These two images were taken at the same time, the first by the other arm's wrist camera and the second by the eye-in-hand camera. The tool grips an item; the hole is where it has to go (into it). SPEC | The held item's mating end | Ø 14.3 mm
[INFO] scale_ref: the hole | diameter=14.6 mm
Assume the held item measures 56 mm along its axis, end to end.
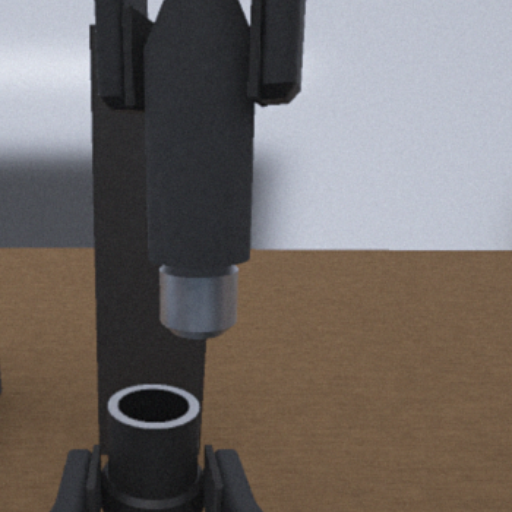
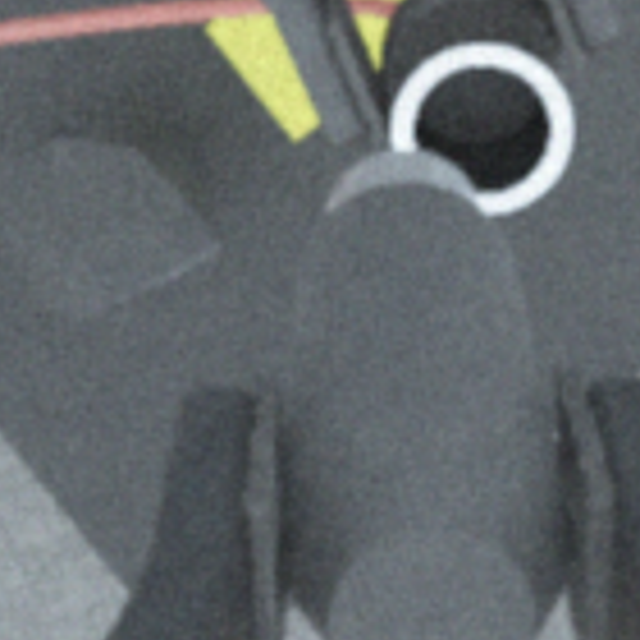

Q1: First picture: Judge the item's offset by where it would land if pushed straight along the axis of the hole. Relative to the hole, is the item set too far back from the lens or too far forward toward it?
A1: Too far forward toward the lens, 1 mm.
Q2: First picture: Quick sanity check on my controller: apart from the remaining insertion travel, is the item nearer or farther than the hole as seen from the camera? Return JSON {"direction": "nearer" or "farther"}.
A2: {"direction": "nearer"}
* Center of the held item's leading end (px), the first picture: [198, 329]
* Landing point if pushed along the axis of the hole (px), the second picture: [401, 142]
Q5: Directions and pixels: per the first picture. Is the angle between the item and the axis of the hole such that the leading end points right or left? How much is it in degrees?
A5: 1.8° right
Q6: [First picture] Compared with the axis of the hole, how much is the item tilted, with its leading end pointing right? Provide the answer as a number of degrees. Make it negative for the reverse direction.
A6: +1.8
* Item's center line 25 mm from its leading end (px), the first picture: [198, 195]
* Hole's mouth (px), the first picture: [153, 404]
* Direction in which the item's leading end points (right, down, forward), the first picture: [0.03, 0.96, 0.26]
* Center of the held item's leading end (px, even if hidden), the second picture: [402, 213]
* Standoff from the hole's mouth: 17 mm
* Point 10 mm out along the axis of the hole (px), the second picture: [487, 170]
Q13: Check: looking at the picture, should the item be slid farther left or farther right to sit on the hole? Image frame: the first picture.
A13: Farther left
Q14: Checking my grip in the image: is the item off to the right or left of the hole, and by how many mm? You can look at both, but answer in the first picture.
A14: Right, 8 mm
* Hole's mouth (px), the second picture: [482, 130]
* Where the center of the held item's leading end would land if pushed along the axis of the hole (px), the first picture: [195, 409]
